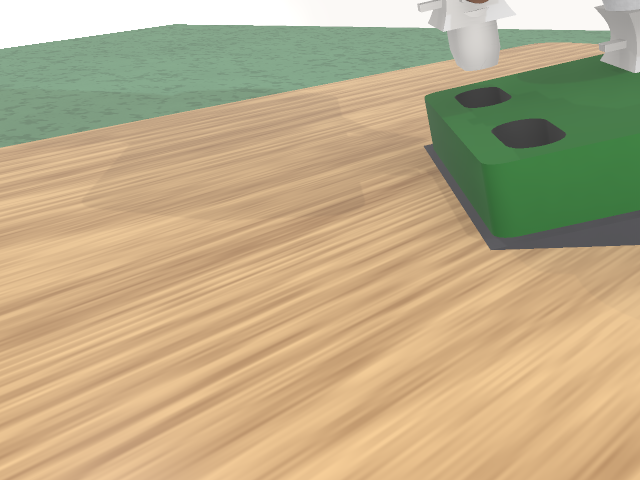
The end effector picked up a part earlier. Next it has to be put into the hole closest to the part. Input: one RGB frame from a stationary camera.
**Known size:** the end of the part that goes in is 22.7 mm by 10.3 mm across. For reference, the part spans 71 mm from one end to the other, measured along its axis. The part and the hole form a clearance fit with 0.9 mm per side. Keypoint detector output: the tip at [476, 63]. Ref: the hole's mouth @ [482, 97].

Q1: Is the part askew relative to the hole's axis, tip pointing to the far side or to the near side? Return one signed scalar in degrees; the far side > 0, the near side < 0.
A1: 0.0
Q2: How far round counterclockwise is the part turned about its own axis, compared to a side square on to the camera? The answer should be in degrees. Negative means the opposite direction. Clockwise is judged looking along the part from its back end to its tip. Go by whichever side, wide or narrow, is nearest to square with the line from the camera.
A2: 10.1
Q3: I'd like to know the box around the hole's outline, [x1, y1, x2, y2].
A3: [454, 87, 511, 107]
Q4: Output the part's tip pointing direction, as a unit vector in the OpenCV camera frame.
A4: [0.22, 0.92, 0.32]
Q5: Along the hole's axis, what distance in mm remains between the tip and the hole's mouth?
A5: 8.6 mm
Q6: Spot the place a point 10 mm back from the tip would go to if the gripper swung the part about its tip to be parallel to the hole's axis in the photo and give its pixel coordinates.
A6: [470, 24]
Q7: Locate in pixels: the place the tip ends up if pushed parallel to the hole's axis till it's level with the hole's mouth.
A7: [482, 97]
